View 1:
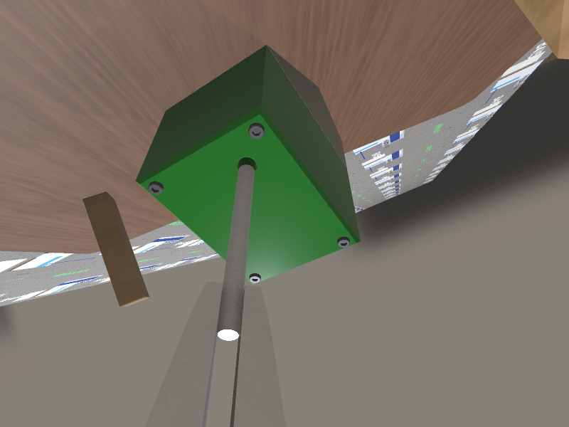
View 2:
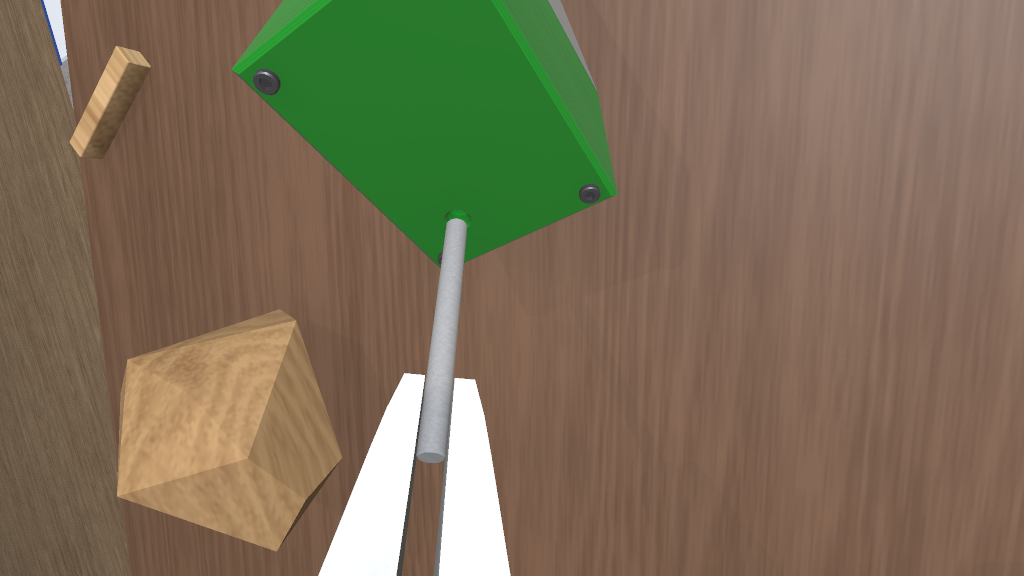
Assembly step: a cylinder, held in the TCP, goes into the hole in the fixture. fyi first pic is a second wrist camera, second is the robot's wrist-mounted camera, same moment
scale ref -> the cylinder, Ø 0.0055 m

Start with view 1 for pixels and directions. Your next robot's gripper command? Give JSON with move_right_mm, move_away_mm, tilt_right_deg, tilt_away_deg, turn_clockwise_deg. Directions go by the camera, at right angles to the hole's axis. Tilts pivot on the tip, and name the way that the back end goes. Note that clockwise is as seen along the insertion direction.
{"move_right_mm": -0.1, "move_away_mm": -0.4, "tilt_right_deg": 0, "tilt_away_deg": 0, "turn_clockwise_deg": 0}
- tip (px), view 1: (246, 170)
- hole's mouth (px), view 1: (246, 165)
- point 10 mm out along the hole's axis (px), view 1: (244, 183)
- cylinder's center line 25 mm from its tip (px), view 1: (240, 220)
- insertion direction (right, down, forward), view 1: [0.00, -0.68, 0.73]
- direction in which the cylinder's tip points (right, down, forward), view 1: [0.00, -0.68, 0.73]
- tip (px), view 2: (456, 225)
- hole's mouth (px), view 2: (457, 220)
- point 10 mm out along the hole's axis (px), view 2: (454, 246)
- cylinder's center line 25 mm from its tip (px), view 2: (448, 298)
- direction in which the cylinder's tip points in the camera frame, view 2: [0.01, -0.75, 0.66]
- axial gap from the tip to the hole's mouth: 2.6 mm
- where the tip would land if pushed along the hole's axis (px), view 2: (457, 219)
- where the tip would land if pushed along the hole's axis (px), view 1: (247, 166)
